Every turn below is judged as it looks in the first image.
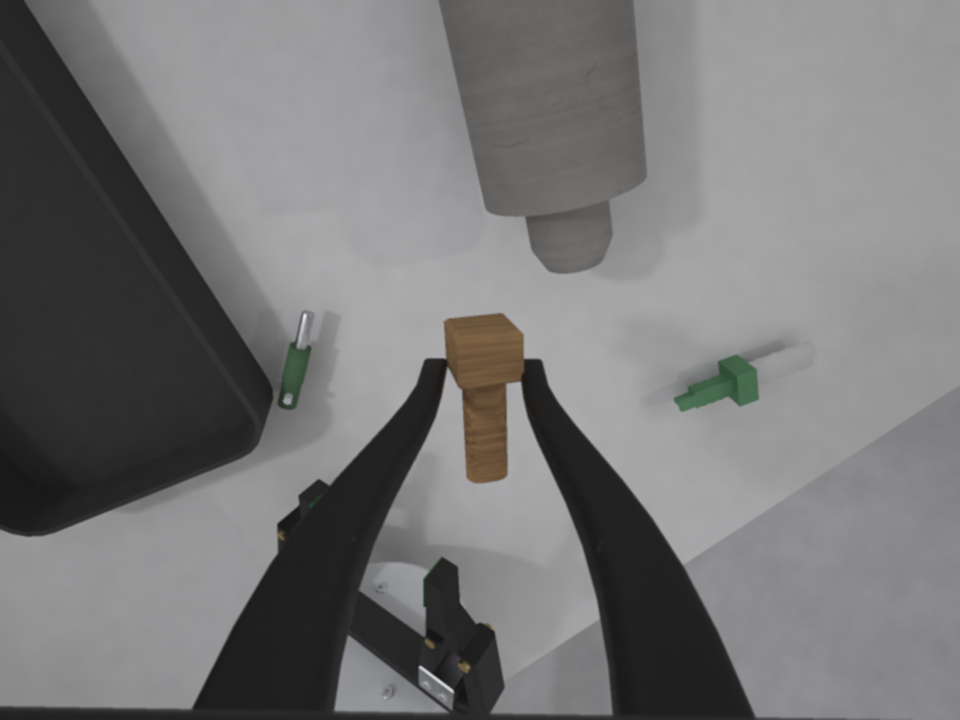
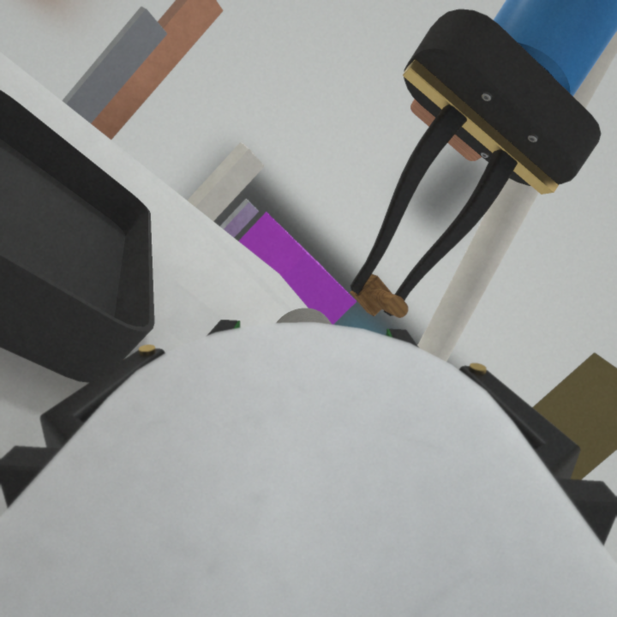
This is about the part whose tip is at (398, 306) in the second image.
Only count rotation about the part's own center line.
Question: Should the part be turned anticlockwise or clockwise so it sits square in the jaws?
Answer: Clockwise
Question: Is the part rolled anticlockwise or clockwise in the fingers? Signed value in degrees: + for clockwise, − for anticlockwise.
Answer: -15
